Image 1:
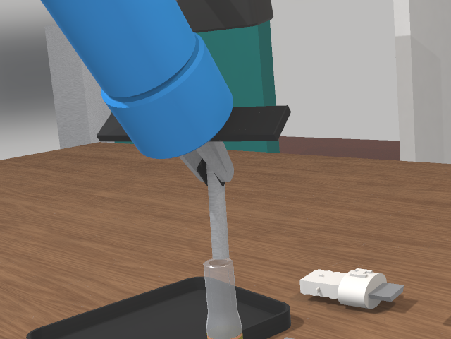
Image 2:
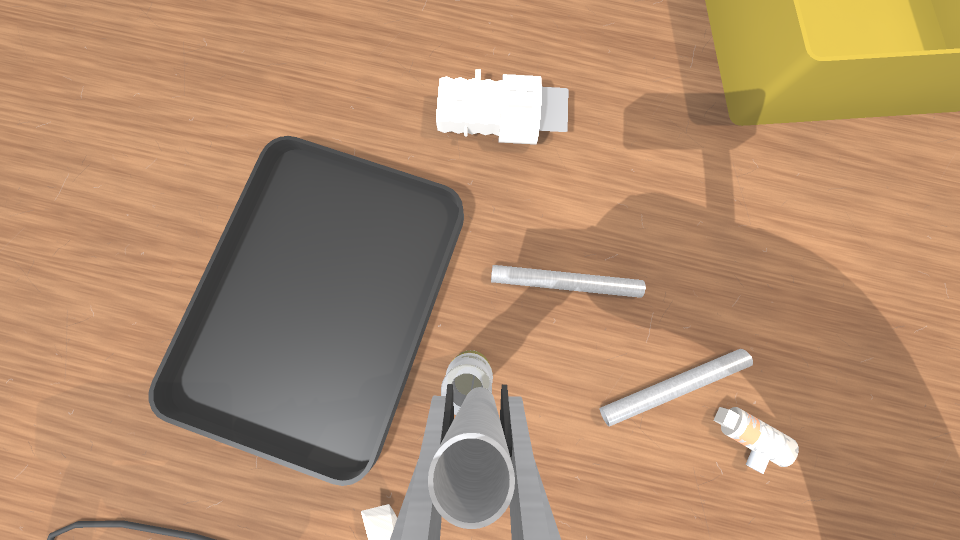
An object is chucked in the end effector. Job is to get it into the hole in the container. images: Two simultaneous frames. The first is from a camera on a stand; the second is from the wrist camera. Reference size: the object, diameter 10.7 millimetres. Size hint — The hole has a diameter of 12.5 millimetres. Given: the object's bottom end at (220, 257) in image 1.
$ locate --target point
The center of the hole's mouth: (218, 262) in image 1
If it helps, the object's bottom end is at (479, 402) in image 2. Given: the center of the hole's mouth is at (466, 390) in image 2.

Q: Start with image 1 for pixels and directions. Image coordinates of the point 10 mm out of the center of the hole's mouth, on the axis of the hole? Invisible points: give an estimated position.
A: (216, 247)
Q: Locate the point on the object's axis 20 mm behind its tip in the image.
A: (218, 226)
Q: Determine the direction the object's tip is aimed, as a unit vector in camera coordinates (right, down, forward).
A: [0.06, 0.99, 0.10]
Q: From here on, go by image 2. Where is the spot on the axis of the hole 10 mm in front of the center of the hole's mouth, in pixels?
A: (465, 394)
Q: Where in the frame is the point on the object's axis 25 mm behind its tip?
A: (478, 411)
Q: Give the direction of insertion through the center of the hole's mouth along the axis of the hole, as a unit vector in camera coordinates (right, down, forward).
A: [-0.01, 0.17, 0.98]
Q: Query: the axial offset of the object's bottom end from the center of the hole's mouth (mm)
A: 5 mm
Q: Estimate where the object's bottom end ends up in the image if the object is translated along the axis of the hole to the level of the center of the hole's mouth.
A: (479, 400)
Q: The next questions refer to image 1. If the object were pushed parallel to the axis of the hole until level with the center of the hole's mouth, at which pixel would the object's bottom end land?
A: (221, 264)
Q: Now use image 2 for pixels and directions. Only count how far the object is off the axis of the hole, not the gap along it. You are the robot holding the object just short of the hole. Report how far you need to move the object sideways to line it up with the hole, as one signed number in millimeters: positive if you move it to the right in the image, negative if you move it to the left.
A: -5 mm
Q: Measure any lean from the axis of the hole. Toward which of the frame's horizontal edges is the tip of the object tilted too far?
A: Toward the bottom edge
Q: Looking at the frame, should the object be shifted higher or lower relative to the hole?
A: Higher
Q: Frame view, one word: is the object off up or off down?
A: down
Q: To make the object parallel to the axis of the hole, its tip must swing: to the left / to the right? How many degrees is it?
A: left, 1.0°
